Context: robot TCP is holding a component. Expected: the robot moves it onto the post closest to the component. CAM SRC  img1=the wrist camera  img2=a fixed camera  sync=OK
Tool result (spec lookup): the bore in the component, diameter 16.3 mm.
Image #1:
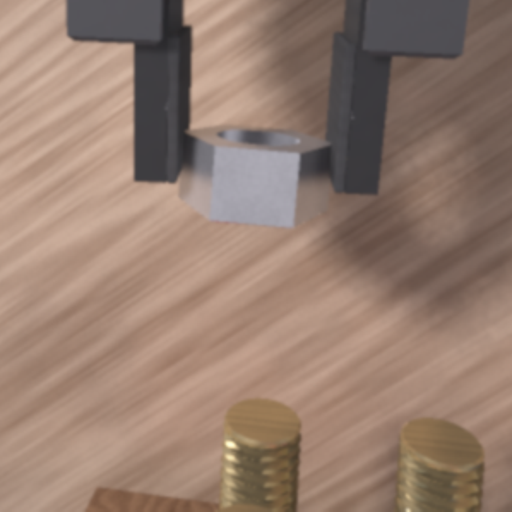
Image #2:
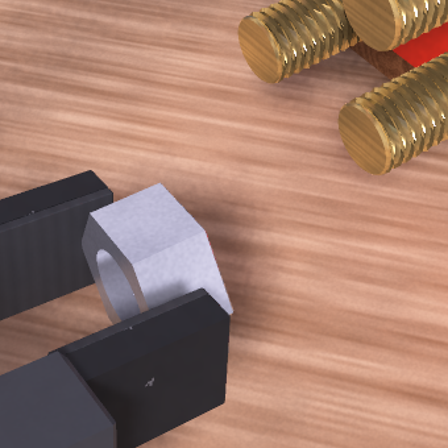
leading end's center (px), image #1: [252, 205]
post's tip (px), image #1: [262, 418]
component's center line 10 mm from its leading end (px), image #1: [256, 155]
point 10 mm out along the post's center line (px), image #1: [265, 369]
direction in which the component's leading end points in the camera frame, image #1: [-0.08, 0.99, 0.11]
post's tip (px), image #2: [361, 140]
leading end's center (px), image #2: [189, 260]
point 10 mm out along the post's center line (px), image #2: [320, 162]
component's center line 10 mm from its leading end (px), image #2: [138, 284]
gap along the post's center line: 42.4 mm
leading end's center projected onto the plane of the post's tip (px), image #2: [376, 157]
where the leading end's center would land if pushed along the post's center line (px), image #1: [241, 412]
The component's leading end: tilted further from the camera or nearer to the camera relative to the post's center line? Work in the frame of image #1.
further
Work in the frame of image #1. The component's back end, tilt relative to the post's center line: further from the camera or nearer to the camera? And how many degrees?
3 deg nearer
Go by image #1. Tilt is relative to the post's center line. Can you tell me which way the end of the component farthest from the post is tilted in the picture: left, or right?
Right
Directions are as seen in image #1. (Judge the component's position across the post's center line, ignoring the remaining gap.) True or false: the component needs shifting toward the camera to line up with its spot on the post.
True
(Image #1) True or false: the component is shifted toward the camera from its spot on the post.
False
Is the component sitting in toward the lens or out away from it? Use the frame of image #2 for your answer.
in
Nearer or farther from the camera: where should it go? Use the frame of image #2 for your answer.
farther
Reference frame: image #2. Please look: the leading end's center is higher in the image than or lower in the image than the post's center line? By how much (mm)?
4.3 mm lower
